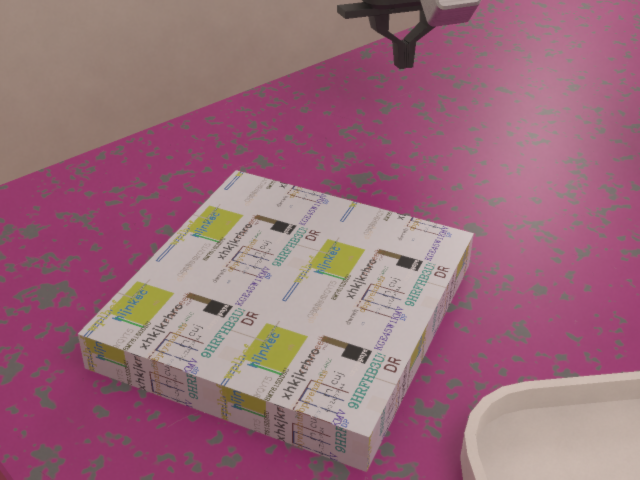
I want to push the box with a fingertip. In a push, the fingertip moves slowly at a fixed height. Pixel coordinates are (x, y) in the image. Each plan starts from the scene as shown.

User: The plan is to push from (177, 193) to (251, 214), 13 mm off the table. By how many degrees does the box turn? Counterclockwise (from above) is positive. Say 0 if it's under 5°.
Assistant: -10

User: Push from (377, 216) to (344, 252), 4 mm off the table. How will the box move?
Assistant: It slides along with almost no turn.

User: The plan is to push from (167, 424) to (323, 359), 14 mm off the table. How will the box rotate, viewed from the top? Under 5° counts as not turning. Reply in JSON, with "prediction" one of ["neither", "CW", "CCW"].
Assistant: {"prediction": "CCW"}
